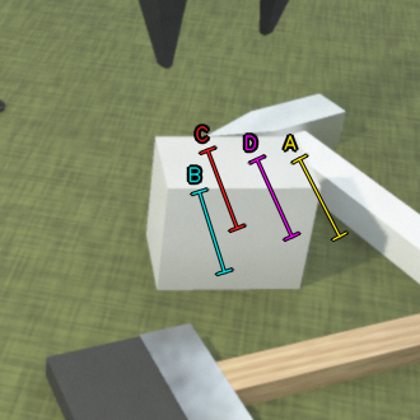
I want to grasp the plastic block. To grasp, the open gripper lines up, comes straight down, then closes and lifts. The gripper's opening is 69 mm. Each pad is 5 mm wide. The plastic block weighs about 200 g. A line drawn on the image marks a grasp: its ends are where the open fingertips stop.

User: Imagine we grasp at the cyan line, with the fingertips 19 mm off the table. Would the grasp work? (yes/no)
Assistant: yes
